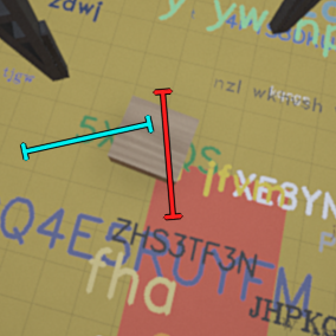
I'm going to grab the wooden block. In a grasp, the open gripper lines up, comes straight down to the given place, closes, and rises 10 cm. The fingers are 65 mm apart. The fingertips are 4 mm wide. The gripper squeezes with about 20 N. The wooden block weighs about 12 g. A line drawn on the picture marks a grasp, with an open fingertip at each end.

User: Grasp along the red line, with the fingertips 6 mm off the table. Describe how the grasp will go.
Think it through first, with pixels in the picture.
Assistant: Open fingertips: (162, 91) and (173, 216)
Way in: clear.
The fingers overlap it by 11 mm from their tips.
Width at the pads: 37 mm
Once gripped, the pads press on it about 10° from head-on.
Weight: about 12 g
Center of mass: (153, 141), 8 mm horizontally from the middle of where it's gripped
The pads can hold that.
Answer: It's held firmly, and lifts cleanly.
